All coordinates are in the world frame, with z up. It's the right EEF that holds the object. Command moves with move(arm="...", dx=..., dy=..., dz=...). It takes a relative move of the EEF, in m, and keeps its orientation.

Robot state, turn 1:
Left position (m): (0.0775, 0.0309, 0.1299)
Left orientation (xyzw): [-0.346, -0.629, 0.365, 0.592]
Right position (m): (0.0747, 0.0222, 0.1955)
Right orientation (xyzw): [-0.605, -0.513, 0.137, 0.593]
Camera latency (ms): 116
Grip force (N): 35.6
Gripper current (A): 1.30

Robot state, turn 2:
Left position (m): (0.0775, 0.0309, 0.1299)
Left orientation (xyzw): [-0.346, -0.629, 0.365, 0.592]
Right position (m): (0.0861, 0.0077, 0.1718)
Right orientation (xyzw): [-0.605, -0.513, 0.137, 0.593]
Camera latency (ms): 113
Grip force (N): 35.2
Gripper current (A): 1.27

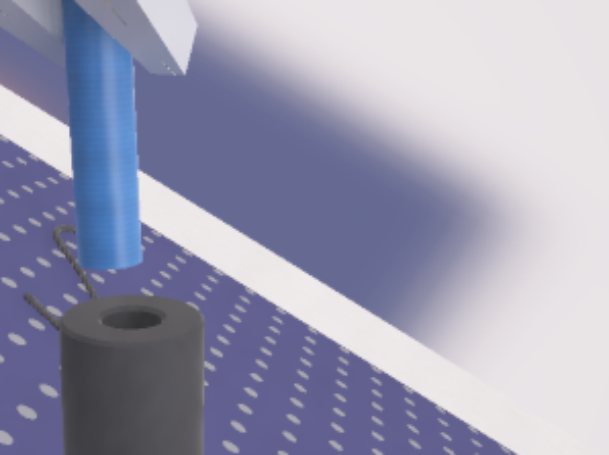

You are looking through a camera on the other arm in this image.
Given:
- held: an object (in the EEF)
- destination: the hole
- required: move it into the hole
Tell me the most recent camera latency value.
113 ms

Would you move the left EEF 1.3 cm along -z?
move(arm="left", dx=0.0000, dy=0.0000, dz=-0.0130)
